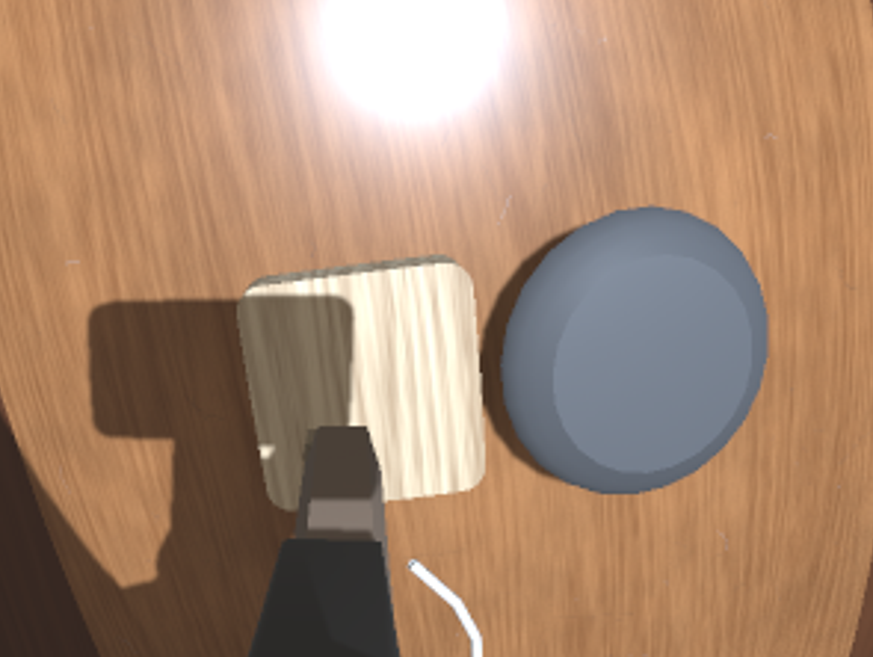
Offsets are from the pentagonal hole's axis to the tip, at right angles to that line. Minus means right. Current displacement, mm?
-4 mm

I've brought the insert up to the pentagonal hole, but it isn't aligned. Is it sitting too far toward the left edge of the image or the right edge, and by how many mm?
The right edge, 4 mm

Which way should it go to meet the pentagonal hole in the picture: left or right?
Left

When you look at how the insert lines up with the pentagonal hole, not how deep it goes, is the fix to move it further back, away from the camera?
Yes

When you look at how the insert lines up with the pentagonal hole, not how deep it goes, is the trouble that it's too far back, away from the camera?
No

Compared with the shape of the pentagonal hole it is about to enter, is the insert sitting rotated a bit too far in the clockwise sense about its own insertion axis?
Yes

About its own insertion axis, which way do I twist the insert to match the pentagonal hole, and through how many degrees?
Counterclockwise, through 7.7 degrees.

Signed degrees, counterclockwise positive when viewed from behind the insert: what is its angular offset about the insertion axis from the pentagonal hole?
-7.7
